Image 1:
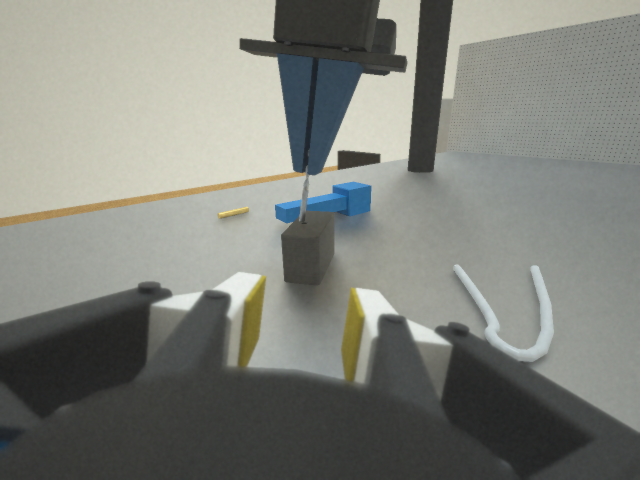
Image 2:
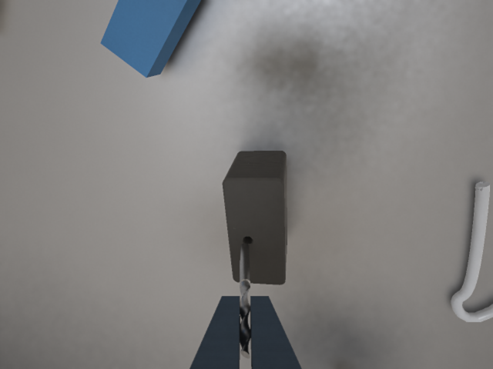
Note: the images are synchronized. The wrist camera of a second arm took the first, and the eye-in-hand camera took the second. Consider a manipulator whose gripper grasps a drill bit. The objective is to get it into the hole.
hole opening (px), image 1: [304, 222]
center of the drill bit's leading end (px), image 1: [301, 221]
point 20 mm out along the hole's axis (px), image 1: [303, 196]
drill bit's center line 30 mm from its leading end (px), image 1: [306, 181]
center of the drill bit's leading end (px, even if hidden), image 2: [244, 246]
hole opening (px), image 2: [247, 240]
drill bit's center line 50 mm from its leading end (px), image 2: [245, 342]
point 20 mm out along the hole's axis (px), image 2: [240, 270]
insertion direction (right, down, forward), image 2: [0.15, -0.43, 0.89]
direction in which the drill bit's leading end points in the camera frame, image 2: [-0.01, -0.42, 0.91]
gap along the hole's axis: 1.8 mm
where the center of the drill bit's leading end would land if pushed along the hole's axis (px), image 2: [245, 243]
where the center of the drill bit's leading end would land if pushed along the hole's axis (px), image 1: [301, 223]
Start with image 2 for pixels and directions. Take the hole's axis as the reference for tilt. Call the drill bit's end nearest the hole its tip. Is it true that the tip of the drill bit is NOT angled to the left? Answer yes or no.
no
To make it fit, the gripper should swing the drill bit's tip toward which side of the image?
Right
